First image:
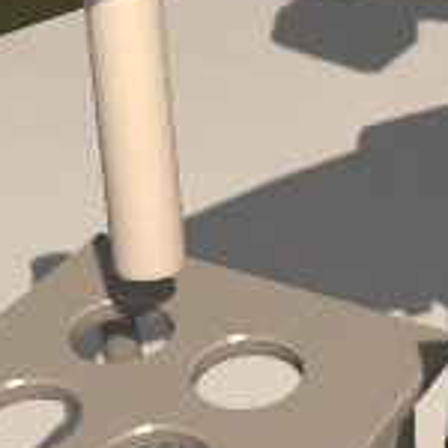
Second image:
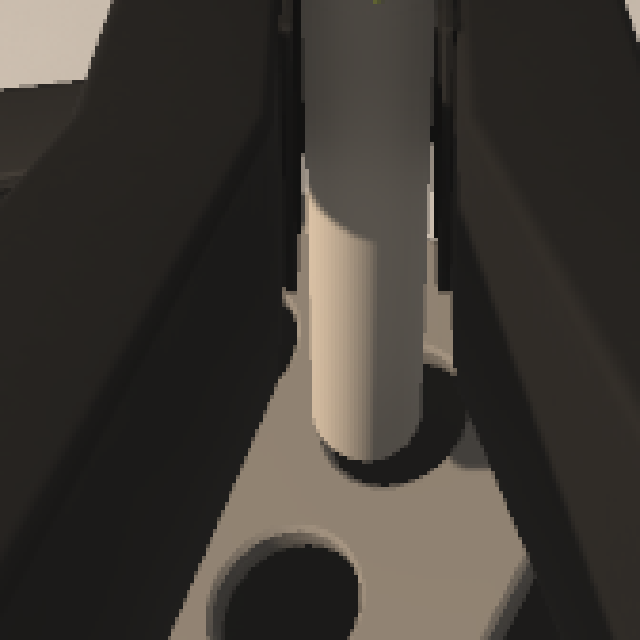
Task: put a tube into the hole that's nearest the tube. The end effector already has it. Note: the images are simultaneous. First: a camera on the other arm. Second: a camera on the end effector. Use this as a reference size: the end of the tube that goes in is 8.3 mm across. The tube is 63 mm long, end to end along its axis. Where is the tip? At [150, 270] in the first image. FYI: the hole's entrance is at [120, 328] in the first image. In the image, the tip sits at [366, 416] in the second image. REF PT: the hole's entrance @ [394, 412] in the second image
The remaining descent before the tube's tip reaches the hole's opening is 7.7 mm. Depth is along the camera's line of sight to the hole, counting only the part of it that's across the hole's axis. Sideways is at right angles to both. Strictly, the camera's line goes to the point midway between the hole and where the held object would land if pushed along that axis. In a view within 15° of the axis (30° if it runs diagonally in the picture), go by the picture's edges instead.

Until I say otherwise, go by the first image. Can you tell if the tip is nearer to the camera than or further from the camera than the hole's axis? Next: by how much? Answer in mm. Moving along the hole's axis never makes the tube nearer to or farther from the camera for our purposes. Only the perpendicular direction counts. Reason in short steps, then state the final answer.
The first image: tip at [150, 270], hole at [120, 328]
The second image: tip at [366, 416], hole at [394, 412]
Let g be the gap along the axis, d the offset away from the first image's camera, and s the offset to the right in the first image
s ≈ 4.4 mm
In the first image it looks 5.8 mm out along the axis: 0.81 g + 0.58 d - 0.01 s = 5.8
In the second image it looks -2.0 mm across the axis (right is positive): 0.96 d - 0.28 s = -2.0
Solving: g = 7.8 mm, d = -0.8 mm
=> nearer, 0.8 mm
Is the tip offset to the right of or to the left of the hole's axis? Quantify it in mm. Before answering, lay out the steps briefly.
Tip at [150, 270], hole at [120, 328]
Gap along the axis ≈ 7.7 mm
Pushed straight in, it lands at [158, 325]
Its miss has a component of 38.5 px to the right
Scale that way ≈ 8.69 px/mm
Offset = 38.5 / 8.69 = 4.4 mm
=> right, 4.4 mm
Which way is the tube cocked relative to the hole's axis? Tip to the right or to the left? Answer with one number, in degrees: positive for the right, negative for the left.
-3
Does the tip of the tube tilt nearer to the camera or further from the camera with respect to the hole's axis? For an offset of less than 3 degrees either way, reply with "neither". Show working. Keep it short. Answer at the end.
If it were straight, the tube would be seen about 57° from end-on
It's seen about 74° from end-on
Its upper end leans 74 - 57 = 17° further from the camera, so its tip points nearer to the camera
=> nearer
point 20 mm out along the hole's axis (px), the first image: [94, 179]
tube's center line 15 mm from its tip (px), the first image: [137, 139]
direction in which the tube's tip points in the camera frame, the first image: [0.09, 0.96, 0.26]
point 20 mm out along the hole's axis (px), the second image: [317, 281]
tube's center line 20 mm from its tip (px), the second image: [367, 271]
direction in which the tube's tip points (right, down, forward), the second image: [0.00, 0.72, 0.69]
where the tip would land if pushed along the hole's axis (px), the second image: [395, 463]
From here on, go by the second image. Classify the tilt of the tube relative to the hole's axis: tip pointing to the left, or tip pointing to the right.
left
